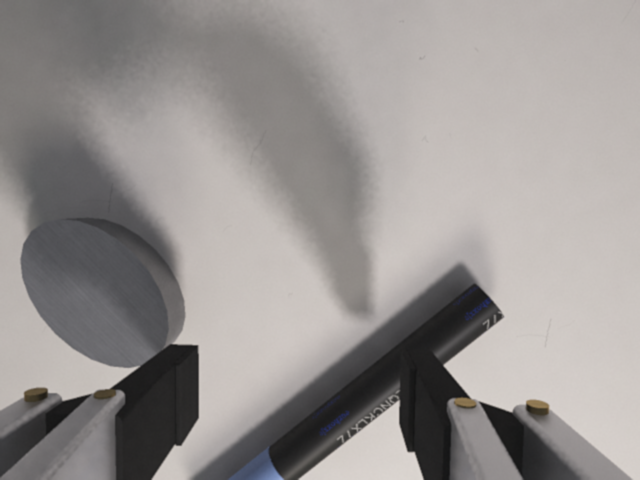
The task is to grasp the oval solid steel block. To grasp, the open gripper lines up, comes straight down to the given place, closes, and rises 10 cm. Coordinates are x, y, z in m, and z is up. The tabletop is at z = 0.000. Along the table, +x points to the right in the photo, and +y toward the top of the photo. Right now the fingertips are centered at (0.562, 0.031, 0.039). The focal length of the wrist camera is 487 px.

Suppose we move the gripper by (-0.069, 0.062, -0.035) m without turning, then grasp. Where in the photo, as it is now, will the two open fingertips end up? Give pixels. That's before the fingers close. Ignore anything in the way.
(41, 187) and (204, 189)

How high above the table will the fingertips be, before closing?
0.004 m

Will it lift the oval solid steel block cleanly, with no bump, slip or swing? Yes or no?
No

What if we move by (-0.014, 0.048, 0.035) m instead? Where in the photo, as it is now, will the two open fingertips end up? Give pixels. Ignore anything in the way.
(97, 238) and (363, 242)
